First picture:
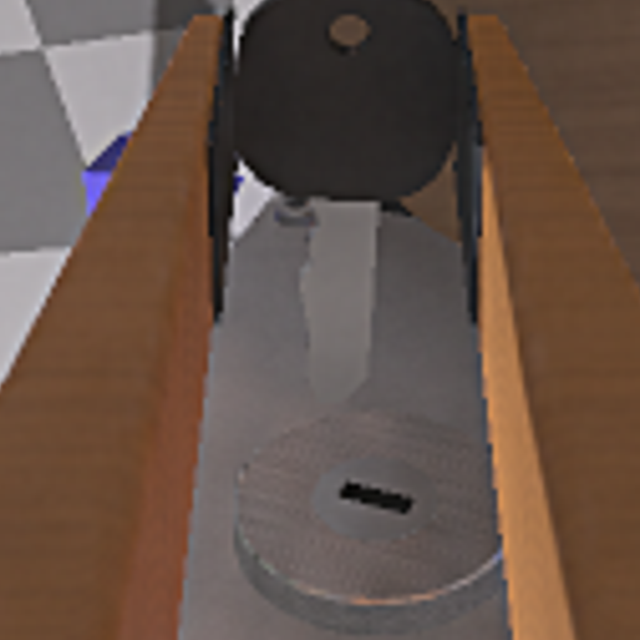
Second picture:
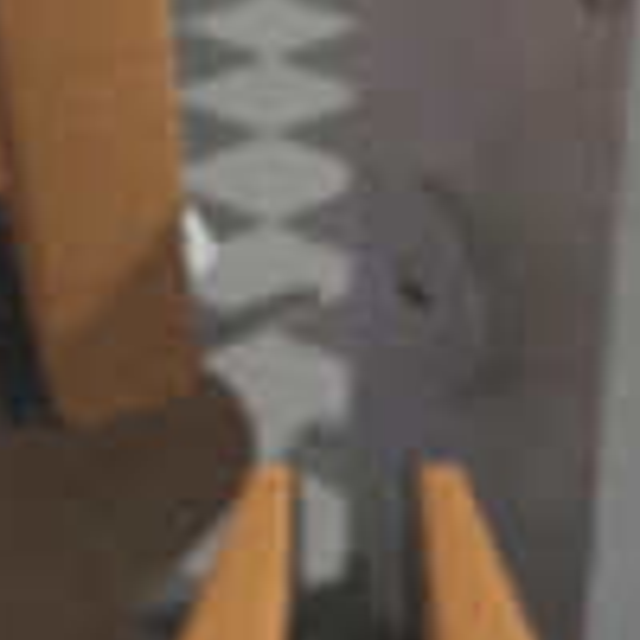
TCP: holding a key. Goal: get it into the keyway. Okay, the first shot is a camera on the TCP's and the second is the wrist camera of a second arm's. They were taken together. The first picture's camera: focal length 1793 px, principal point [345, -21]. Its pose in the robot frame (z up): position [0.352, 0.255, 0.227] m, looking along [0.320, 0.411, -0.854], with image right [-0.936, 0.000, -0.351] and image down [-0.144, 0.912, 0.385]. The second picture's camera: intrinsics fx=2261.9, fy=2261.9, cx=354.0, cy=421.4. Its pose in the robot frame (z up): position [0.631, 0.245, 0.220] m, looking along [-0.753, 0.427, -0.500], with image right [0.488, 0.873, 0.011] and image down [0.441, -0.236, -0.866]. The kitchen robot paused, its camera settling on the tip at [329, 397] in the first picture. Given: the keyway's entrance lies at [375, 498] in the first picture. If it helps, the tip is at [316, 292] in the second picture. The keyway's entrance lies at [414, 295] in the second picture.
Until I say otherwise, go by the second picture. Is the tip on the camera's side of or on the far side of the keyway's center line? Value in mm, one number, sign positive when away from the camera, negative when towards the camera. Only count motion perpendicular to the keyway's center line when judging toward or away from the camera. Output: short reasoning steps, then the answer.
The second picture: tip at [316, 292], keyway at [414, 295]
The first picture: tip at [329, 397], keyway at [375, 498]
Let g be the gap along the axis, d the offset away from the second picture's camera, and s the offset downward in the second picture
s ≈ -3.3 mm
In the second picture it looks 12.0 mm out along the axis: 0.89 g + 0.46 d = 12.0
In the first picture it looks -4.8 mm across the axis (right is positive): 0.98 d - 0.19 s = -4.8
Solving: g = 16.3 mm, d = -5.5 mm
So: -5.5
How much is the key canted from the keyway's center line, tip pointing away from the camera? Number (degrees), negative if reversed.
-4
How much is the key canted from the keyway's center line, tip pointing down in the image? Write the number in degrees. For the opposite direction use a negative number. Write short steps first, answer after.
Tip at [316, 292]
30 mm back along its center line: [101, 375]
If it were straight, that would be at [98, 345]
The difference has a component of 30.3 px down in the image
At about 8.24 px/mm, that's 30.3 / 8.24 = 3.7 mm
Its back end leans asin(3.7 / 30) = 7° that way, so its tip points up in the image
So: -7
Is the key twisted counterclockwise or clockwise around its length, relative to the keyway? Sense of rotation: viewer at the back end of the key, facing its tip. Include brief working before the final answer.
Across its tip, its midline runs from [313, 284] to [318, 300]
Matched to the keyway, that would run from [315, 285] to [317, 299]
So it's rolled about 21° counterclockwise
So: Counterclockwise
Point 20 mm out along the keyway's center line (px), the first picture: [377, 343]
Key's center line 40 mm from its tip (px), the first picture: [349, 20]
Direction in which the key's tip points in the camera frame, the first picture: [-0.05, 0.96, 0.29]
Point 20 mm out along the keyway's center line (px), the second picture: [280, 328]
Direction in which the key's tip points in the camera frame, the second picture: [0.87, -0.36, 0.35]
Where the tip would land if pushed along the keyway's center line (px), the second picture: [427, 265]
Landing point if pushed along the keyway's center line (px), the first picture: [329, 525]
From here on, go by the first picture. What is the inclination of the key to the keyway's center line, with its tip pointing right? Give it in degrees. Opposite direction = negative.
-3
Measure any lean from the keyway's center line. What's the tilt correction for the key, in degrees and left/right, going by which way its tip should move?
3° right
